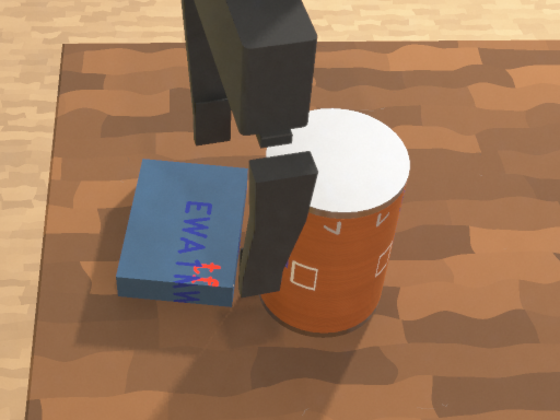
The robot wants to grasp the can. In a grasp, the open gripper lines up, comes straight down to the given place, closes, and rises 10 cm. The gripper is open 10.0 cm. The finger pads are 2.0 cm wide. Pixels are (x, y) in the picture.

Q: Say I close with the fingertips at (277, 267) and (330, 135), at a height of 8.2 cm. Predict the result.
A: It's held firmly, and lifts cleanly.
